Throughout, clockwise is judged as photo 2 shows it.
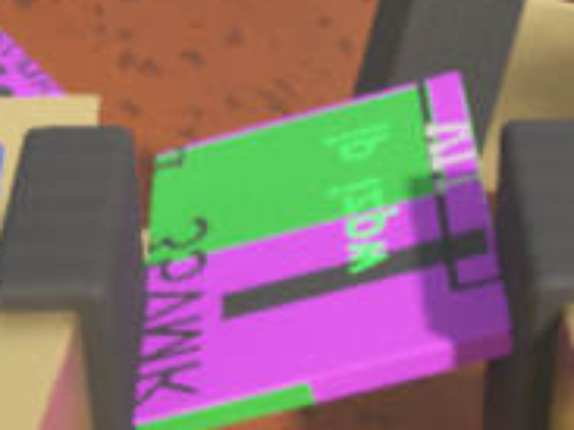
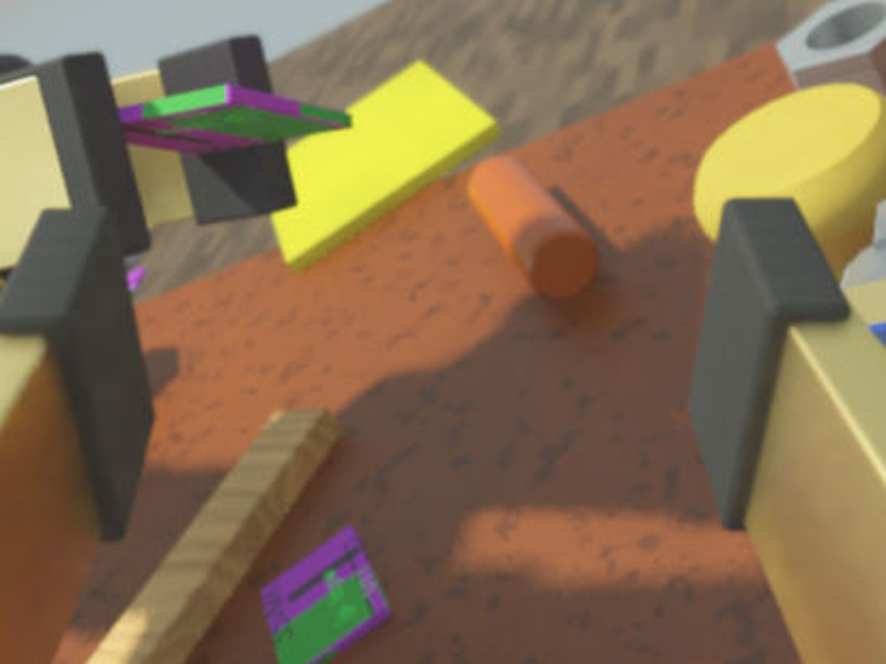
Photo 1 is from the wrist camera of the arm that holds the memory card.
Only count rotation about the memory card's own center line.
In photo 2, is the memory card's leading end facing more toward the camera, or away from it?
Toward
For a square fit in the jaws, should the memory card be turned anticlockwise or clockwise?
Anticlockwise
